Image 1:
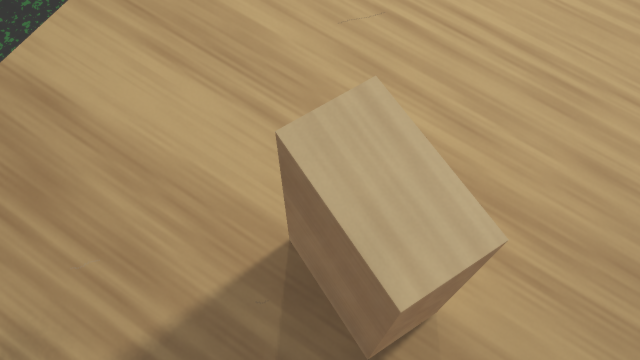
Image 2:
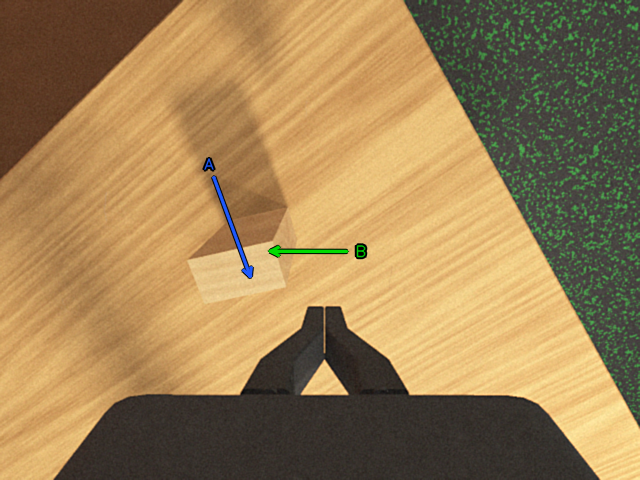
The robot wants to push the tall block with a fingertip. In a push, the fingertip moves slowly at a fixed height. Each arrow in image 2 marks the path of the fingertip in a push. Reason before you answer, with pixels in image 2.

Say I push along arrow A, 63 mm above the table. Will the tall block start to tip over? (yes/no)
Center of mass: [252, 248]
Path: [213, 177] to [250, 276]
The push is 63 mm up, and the edge of the base is 15 mm past the center of mass.
Tipping takes table friction over about 0.2, and most tables have more.
Answer: yes
